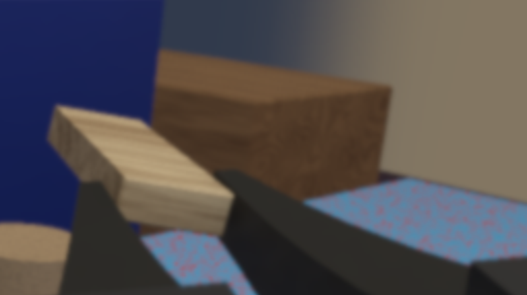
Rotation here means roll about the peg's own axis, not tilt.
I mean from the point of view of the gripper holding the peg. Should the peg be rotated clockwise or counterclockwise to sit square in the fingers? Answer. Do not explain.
counterclockwise
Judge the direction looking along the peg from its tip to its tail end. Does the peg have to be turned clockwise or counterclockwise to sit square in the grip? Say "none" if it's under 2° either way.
clockwise
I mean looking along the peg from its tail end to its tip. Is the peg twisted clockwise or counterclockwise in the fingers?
clockwise
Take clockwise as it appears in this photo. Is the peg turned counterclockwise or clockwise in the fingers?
clockwise
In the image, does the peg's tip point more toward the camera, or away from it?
away
